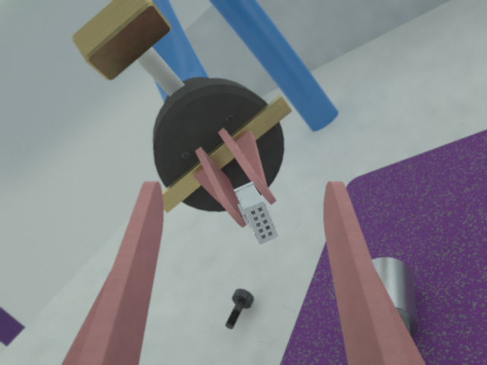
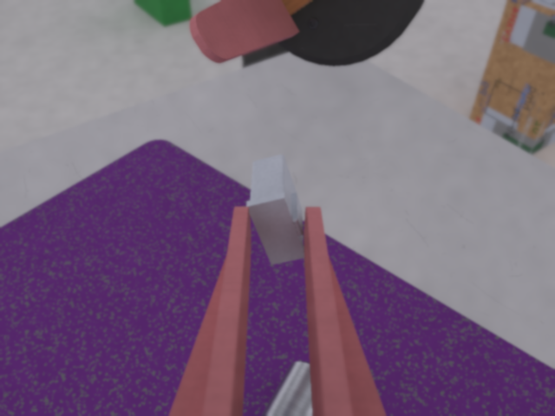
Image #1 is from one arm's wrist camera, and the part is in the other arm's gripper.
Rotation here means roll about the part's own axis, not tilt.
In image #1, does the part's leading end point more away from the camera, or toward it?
toward
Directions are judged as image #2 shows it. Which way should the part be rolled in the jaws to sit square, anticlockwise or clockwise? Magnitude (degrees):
17 deg clockwise
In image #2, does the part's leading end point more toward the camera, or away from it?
away
